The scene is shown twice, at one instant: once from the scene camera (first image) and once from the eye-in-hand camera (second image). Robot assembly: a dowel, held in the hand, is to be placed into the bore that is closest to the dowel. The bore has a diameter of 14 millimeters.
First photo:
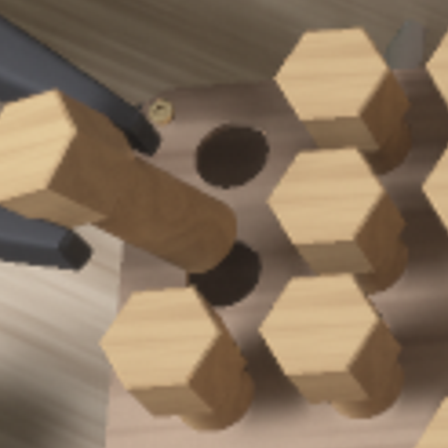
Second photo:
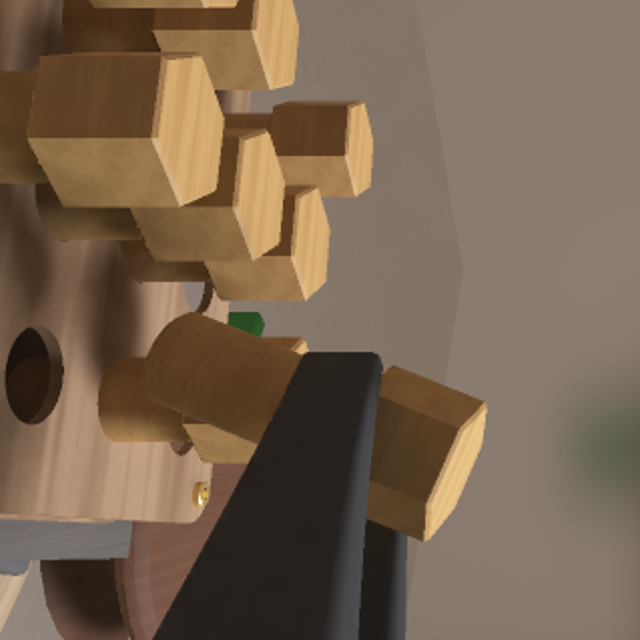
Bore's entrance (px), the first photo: (223, 272)
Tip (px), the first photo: (208, 238)
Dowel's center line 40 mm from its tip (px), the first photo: (45, 155)
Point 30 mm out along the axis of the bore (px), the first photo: (168, 205)
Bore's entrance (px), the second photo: (35, 374)
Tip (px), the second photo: (170, 354)
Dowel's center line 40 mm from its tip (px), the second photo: (426, 459)
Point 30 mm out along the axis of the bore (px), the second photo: (249, 374)
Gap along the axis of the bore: 18 mm
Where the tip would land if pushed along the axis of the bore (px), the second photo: (44, 354)
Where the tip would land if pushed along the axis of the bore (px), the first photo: (240, 277)

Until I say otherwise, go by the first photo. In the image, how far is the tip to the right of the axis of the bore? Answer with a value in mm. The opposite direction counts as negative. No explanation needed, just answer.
3

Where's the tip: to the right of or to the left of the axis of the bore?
Right

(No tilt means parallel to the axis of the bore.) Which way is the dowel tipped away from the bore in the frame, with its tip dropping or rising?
rising

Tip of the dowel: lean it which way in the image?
Left

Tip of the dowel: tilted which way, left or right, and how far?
21.6° to the right

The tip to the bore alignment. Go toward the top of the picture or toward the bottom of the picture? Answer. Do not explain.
Up

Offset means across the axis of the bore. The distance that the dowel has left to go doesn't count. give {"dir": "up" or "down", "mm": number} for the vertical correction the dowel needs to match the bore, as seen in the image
{"dir": "up", "mm": 1}
